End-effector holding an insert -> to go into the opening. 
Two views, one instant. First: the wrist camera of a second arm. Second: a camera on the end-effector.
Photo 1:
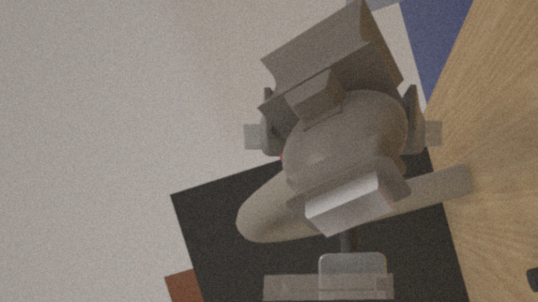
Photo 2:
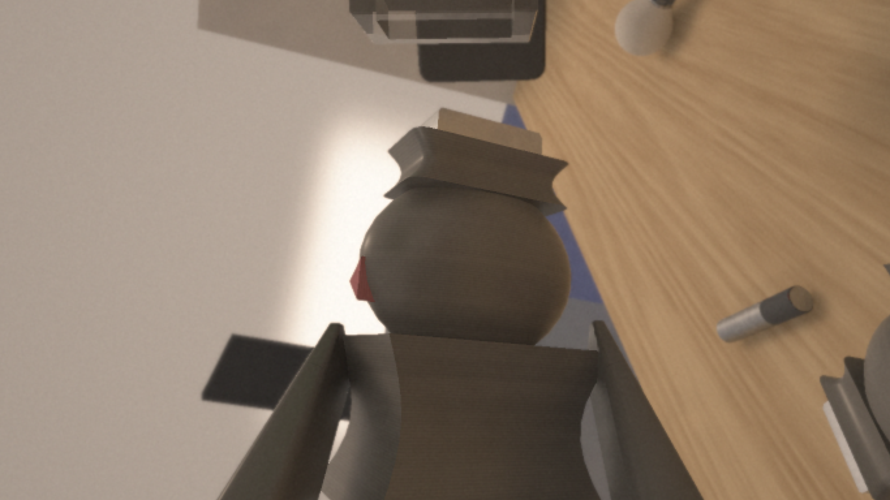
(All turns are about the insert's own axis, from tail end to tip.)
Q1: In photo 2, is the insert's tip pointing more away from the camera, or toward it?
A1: Away

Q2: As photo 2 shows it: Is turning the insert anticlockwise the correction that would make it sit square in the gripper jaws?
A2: Yes
